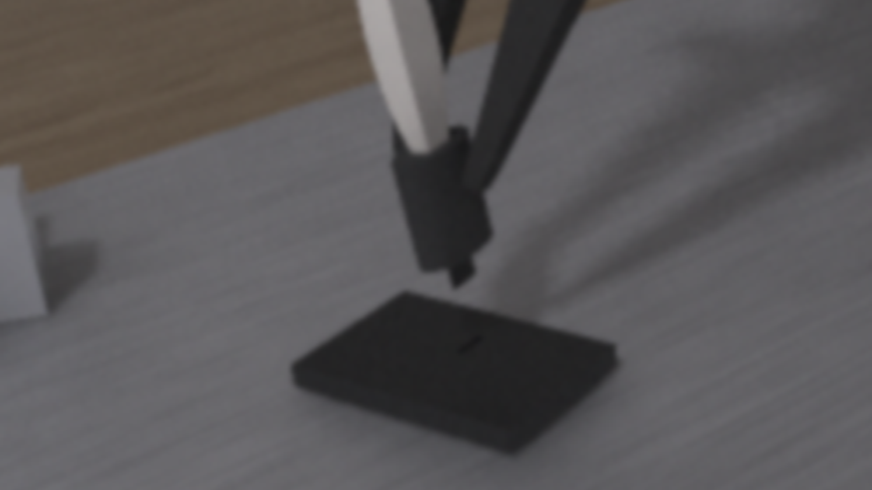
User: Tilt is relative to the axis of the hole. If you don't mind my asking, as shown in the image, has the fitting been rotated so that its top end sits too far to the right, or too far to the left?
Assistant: Its top end sits 8° too far to the left.
